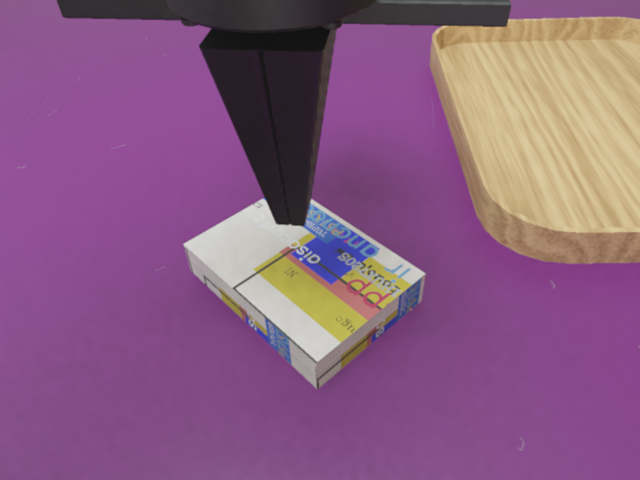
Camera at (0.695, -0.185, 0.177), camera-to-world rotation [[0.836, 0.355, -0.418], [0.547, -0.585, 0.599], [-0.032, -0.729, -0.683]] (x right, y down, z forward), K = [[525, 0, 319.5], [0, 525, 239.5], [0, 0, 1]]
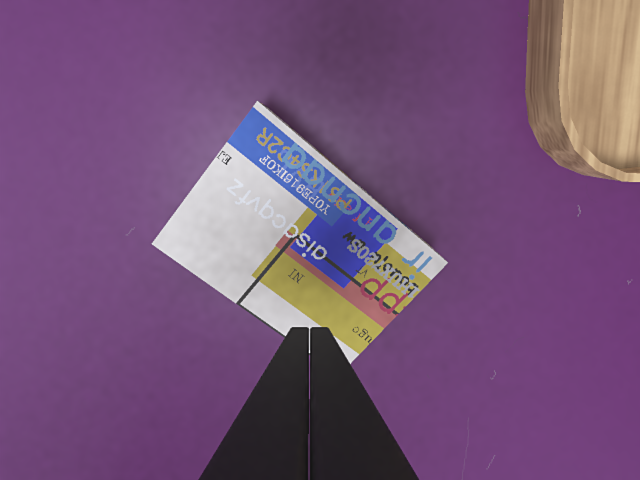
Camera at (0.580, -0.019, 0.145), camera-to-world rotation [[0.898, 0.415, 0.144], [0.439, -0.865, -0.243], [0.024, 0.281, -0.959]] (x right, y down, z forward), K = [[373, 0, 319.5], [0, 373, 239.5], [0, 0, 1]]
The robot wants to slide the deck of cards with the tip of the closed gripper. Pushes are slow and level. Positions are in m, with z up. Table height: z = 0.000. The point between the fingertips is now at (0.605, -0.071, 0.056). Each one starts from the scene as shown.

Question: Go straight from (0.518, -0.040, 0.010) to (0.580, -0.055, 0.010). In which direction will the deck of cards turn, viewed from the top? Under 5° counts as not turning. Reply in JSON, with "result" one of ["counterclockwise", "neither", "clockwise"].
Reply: {"result": "neither"}

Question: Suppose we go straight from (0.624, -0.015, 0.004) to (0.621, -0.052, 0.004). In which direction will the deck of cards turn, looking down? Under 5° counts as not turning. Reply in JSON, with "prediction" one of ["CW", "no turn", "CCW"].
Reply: {"prediction": "CW"}

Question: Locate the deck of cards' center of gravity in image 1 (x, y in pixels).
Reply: (300, 272)

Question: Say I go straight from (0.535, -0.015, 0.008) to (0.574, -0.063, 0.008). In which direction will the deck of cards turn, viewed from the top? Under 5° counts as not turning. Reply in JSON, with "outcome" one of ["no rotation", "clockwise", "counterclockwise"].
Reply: {"outcome": "counterclockwise"}

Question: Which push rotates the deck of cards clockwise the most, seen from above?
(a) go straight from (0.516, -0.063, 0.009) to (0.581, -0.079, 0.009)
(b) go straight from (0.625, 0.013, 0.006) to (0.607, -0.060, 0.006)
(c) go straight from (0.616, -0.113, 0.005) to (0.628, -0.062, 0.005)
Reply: (b)

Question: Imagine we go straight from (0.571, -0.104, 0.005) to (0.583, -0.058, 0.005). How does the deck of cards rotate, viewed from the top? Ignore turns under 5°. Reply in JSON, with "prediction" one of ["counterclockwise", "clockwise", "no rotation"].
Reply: {"prediction": "clockwise"}
